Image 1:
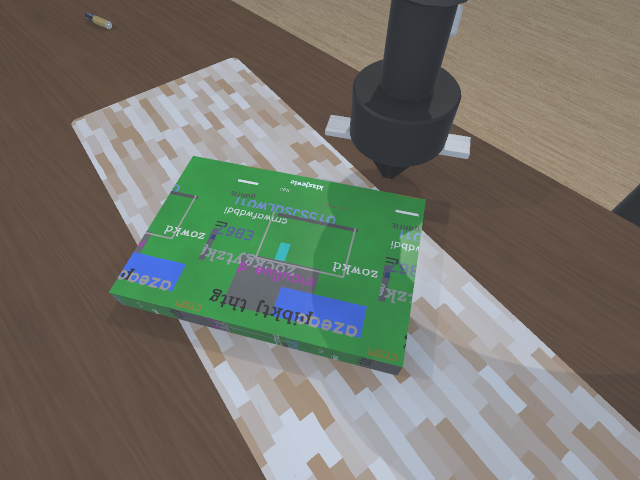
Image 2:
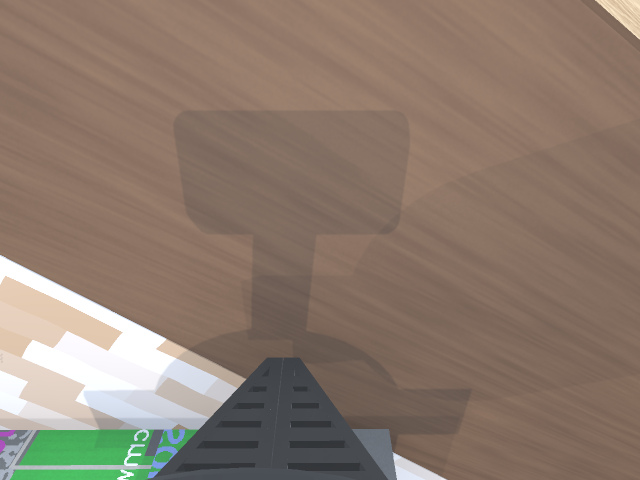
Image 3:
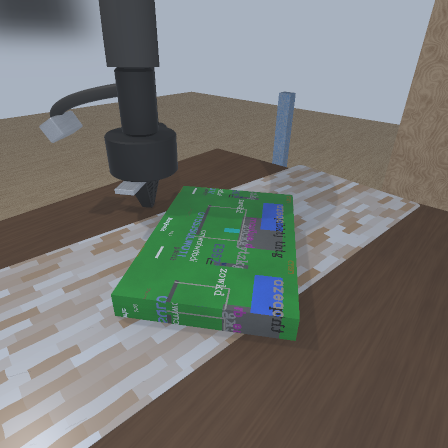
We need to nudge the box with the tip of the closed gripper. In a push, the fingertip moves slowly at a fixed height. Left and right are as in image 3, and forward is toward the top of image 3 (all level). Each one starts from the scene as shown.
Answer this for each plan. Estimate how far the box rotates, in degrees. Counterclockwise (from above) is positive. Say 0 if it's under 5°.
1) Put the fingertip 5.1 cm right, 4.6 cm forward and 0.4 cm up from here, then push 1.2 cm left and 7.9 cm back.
17
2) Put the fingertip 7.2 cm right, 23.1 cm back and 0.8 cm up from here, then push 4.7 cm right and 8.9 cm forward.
12
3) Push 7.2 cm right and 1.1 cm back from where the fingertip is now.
-14
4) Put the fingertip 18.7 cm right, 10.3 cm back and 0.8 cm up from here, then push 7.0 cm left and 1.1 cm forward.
0
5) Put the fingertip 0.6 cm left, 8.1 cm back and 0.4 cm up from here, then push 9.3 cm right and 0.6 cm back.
0
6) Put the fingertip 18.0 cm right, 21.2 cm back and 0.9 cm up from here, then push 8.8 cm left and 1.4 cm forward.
-23
